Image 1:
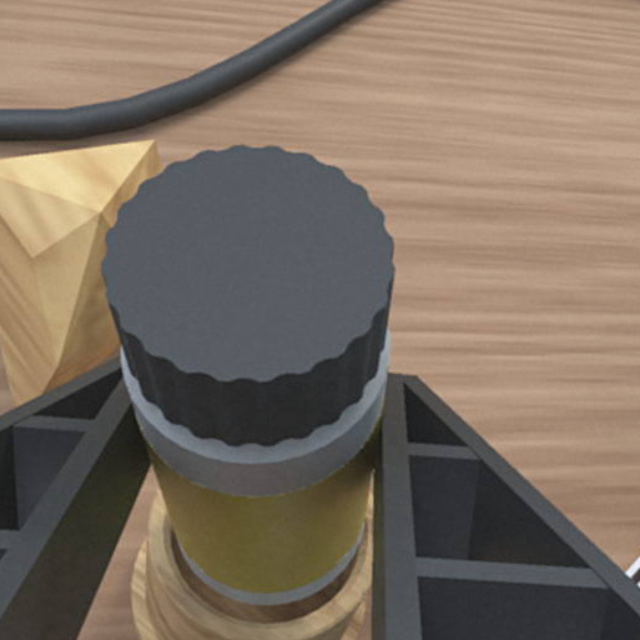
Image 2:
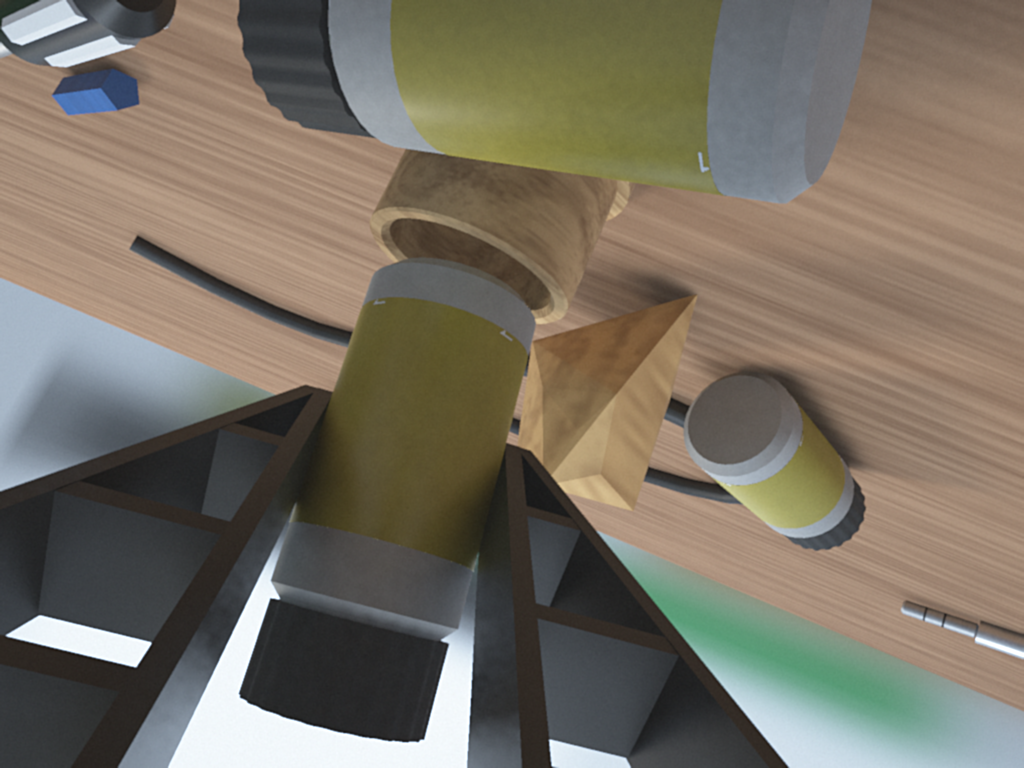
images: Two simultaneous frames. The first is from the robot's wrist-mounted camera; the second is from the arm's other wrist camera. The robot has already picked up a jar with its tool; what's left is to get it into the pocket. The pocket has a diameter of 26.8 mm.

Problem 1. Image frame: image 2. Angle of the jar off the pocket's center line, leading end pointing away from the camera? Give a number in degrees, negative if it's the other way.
5.6
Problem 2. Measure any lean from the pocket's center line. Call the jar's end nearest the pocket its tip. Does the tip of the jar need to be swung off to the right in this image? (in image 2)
Yes.
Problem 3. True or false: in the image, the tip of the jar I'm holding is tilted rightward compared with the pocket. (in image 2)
False
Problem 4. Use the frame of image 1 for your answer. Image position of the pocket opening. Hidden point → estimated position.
(268, 527)
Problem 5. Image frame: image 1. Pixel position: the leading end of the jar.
(271, 515)
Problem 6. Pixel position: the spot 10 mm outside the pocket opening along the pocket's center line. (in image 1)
(277, 495)
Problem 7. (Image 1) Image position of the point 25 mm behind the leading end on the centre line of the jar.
(265, 437)
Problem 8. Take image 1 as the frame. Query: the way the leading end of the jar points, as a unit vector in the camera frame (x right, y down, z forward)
[-0.08, 0.52, 0.85]
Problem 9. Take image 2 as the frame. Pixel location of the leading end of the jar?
(457, 294)
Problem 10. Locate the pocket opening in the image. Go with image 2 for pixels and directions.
(467, 272)
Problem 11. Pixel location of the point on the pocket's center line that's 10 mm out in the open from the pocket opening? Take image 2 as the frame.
(440, 329)
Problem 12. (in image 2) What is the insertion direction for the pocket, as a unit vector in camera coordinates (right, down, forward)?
[0.39, -0.89, 0.23]
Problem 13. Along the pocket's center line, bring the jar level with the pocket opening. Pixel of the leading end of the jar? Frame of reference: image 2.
(467, 272)
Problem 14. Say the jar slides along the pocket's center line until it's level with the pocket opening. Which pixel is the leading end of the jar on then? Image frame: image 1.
(268, 528)
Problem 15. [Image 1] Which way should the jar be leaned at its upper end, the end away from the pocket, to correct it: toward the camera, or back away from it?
Back away from it
